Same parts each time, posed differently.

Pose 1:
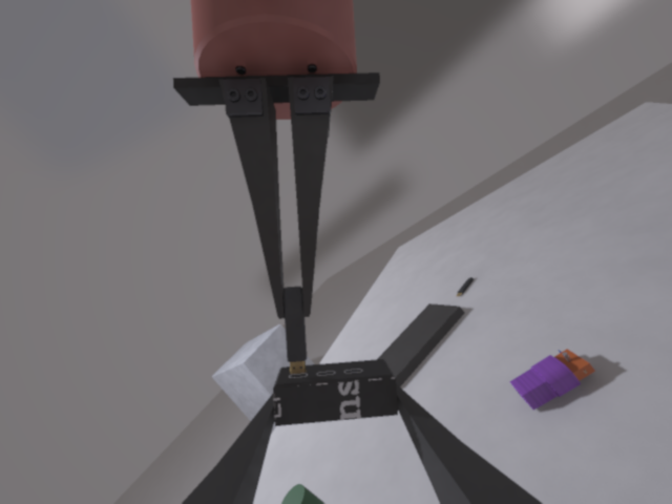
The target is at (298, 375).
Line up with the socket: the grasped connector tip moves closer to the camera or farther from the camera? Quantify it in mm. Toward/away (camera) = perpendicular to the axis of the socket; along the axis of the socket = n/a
0.0 mm

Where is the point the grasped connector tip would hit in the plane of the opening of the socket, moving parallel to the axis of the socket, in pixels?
(298, 375)

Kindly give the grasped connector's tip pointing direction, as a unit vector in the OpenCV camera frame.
[0.06, 1.00, 0.00]

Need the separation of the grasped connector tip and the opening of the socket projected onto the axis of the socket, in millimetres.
1.5

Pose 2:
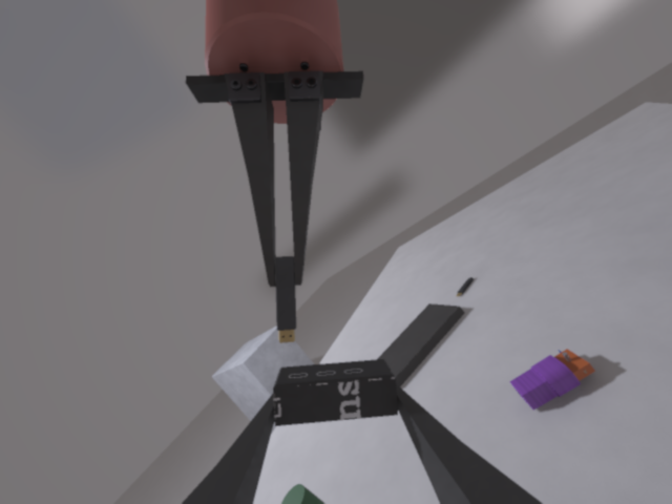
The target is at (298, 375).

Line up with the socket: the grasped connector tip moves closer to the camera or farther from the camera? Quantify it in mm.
1.4 mm closer

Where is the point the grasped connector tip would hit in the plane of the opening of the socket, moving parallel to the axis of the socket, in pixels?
(289, 375)

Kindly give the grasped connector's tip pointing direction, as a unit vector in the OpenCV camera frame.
[0.03, 1.00, -0.01]

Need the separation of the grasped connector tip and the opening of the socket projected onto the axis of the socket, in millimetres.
18.0

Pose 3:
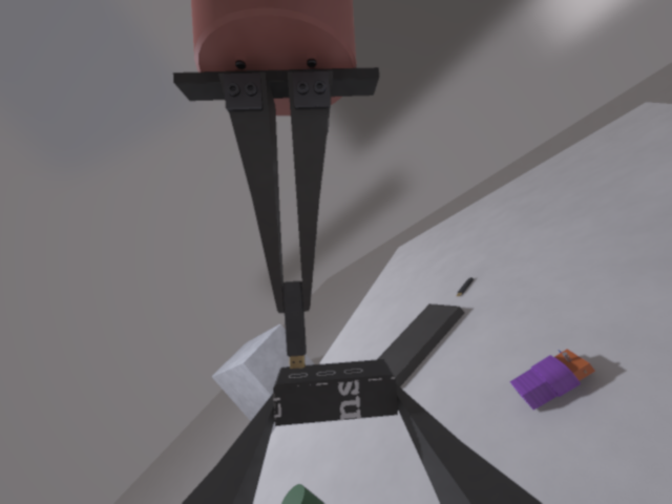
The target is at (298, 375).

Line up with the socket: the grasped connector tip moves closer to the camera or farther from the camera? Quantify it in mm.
0.2 mm closer

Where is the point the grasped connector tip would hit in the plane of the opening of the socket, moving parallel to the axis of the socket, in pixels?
(298, 375)

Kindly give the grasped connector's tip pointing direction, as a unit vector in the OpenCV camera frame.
[0.06, 1.00, 0.00]

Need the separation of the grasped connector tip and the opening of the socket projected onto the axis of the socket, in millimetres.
4.3

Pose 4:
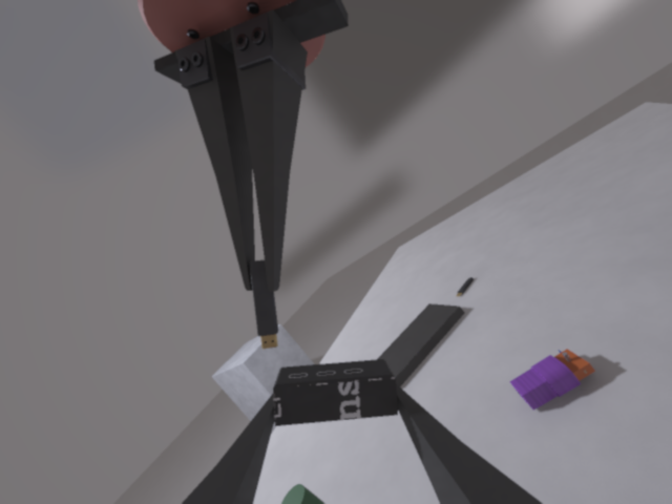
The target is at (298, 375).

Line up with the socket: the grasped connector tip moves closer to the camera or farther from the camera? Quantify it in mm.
0.3 mm farther

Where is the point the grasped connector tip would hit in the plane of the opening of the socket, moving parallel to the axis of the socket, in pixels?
(272, 379)

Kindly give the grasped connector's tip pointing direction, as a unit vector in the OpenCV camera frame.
[0.12, 0.99, -0.03]

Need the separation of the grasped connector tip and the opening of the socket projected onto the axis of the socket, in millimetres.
16.8

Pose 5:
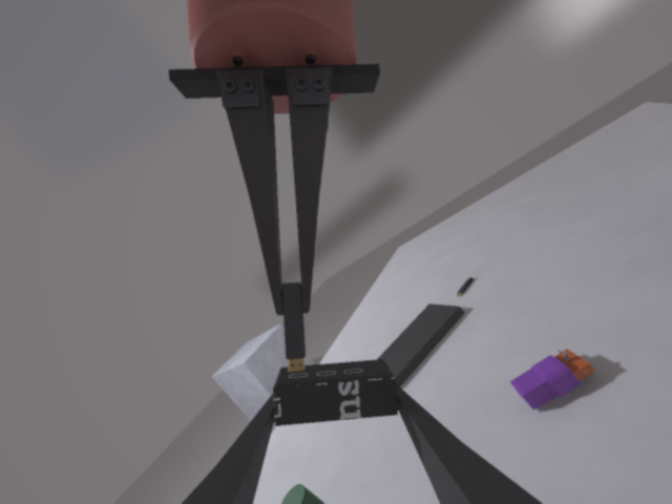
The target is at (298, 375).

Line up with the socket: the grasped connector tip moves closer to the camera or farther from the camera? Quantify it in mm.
2.7 mm farther

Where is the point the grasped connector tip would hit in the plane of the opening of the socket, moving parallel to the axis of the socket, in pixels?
(297, 378)

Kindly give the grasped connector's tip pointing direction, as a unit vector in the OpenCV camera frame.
[0.06, 1.00, 0.00]

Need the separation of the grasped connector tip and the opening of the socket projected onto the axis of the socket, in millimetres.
4.0

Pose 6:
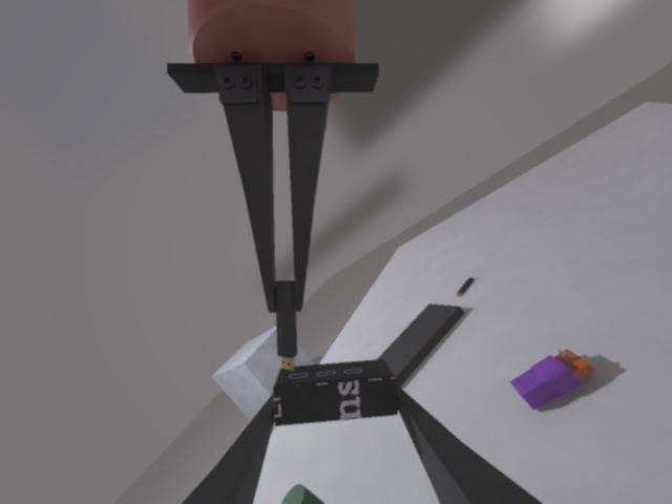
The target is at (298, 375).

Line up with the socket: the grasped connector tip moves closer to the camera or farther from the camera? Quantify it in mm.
2.5 mm farther

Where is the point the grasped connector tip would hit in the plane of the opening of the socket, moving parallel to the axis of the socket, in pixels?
(288, 379)

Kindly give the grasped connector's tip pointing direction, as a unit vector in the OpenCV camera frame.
[0.03, 1.00, 0.00]

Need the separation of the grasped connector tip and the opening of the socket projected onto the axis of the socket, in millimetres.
5.4

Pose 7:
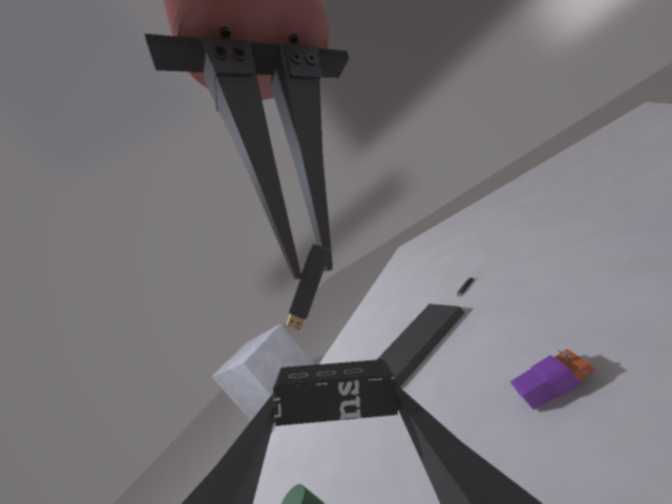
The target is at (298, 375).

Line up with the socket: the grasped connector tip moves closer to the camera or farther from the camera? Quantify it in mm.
1.1 mm closer

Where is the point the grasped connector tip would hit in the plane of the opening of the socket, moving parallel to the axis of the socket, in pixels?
(296, 374)

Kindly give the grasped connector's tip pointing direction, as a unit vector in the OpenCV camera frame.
[-0.33, 0.94, 0.09]

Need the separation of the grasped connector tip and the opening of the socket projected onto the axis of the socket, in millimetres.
25.5
